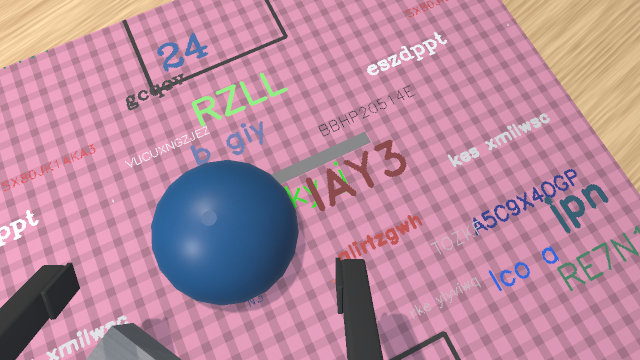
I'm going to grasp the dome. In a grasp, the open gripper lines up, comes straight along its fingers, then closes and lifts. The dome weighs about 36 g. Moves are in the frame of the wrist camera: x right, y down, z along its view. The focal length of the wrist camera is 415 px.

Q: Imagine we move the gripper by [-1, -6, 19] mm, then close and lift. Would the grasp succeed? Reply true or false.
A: false

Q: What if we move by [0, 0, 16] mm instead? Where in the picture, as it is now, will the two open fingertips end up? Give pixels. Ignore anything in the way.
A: [102, 265] and [333, 260]
